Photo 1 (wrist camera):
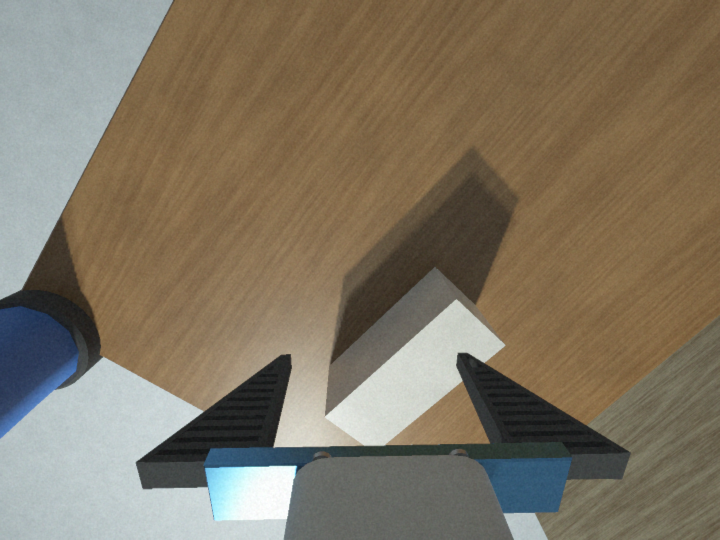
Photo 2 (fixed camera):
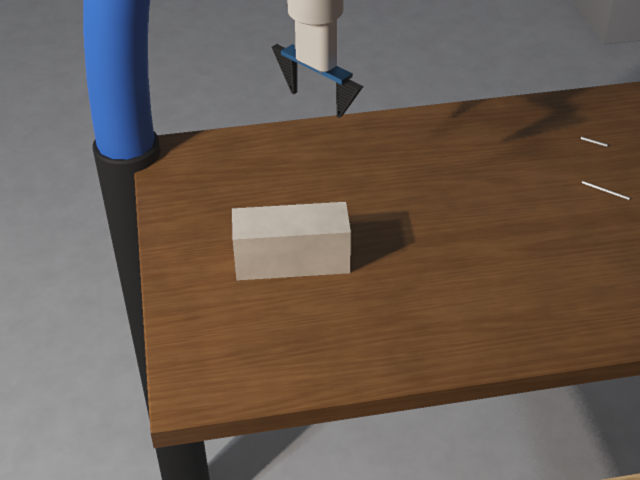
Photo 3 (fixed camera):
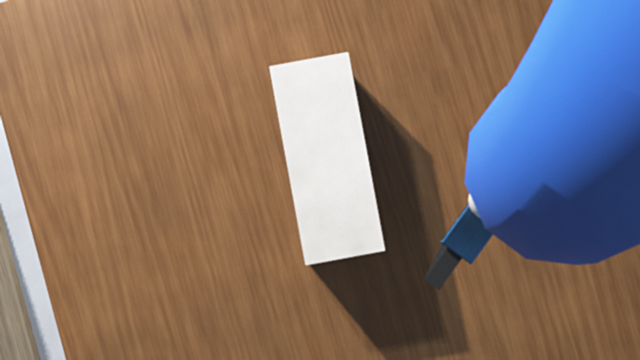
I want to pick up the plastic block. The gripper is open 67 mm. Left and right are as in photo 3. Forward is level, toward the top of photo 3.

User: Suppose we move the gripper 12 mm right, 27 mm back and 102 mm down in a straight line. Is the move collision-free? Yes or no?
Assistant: Yes
